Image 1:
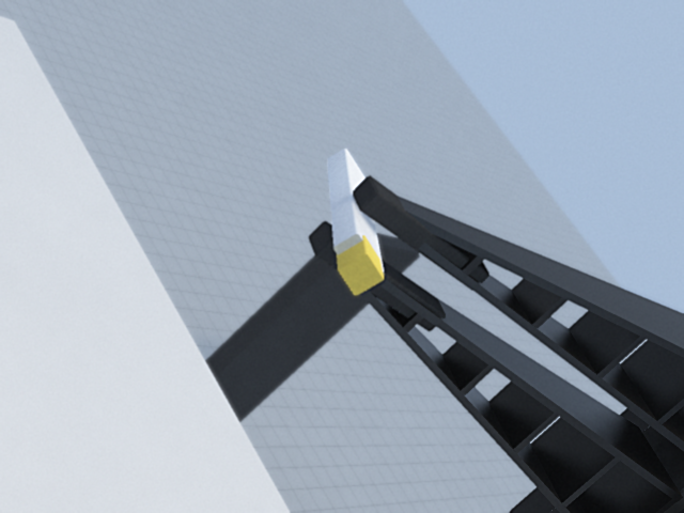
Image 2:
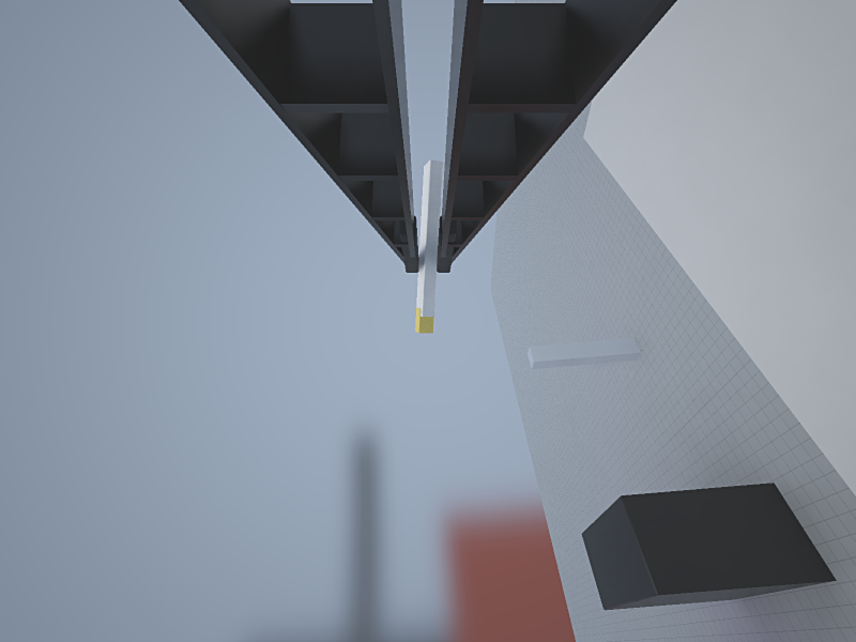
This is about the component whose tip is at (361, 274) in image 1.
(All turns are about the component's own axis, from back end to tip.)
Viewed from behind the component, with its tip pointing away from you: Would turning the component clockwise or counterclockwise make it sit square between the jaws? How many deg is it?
clockwise, 16°
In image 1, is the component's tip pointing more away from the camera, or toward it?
toward
